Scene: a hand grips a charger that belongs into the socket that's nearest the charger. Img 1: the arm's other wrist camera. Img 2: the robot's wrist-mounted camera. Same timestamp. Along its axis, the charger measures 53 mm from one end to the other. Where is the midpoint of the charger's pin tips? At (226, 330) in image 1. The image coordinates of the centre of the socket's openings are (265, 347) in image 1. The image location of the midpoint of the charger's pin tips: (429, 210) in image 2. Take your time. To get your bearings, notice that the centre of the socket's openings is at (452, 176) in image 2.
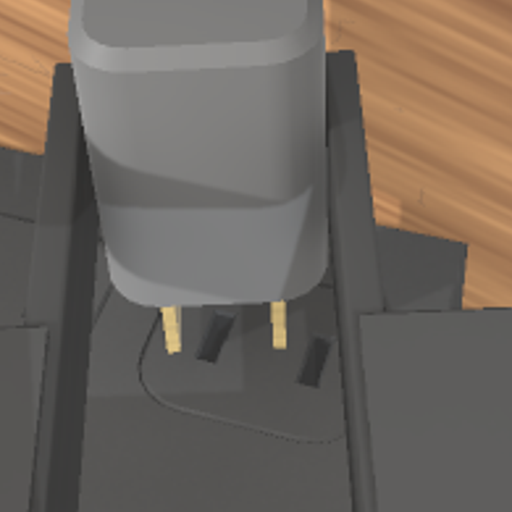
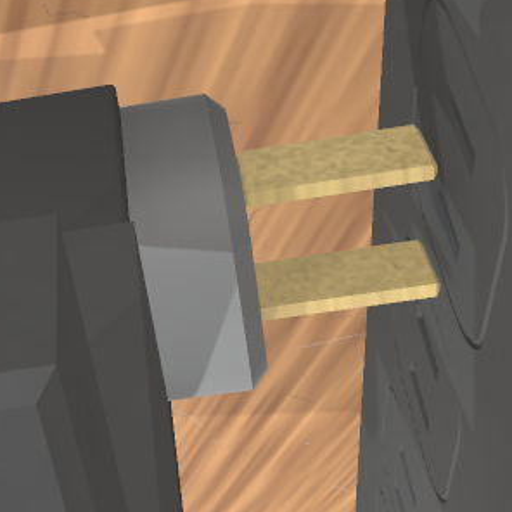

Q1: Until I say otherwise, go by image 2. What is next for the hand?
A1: Turn the charger 19° clockwise, as seen from its back end. Shift the charger 2.6 mm up in the image and 4.0 mm toward the camera. Then slide it straight in.

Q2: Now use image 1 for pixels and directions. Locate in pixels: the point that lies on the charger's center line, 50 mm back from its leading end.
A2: (197, 12)

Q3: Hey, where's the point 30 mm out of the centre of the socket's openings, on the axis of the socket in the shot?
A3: (255, 178)

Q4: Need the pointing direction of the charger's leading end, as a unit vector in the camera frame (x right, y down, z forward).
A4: [0.06, 0.73, 0.69]

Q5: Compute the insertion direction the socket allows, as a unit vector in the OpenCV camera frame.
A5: [0.06, 0.72, 0.69]

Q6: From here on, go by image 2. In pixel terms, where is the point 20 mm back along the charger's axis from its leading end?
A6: (201, 244)

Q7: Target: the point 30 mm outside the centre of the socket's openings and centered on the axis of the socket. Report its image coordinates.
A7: (99, 229)

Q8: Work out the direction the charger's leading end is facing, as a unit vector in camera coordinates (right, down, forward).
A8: [0.98, -0.16, -0.11]

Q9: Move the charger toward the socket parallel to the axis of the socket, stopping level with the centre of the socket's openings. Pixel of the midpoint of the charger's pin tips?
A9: (447, 208)

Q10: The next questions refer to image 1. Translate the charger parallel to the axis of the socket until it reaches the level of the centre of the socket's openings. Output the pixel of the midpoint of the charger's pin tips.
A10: (227, 338)

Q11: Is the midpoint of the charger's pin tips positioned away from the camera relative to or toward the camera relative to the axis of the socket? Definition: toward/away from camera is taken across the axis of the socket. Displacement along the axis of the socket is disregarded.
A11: away
